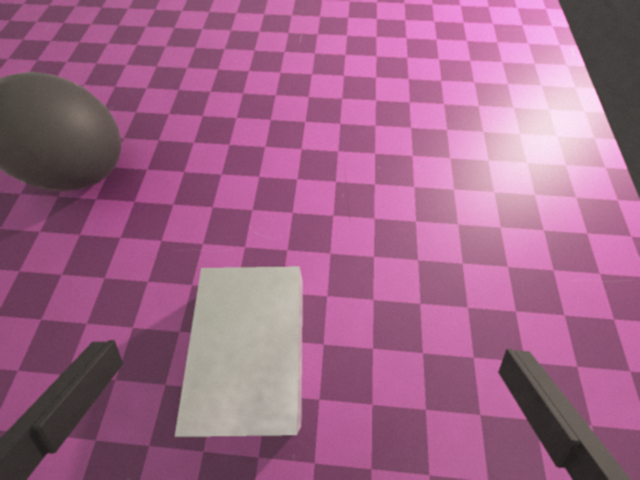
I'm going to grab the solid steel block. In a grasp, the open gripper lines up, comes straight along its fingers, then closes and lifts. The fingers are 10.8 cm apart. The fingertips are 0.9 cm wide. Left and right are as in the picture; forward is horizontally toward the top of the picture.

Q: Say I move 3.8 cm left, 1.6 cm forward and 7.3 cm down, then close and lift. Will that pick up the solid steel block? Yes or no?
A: Yes
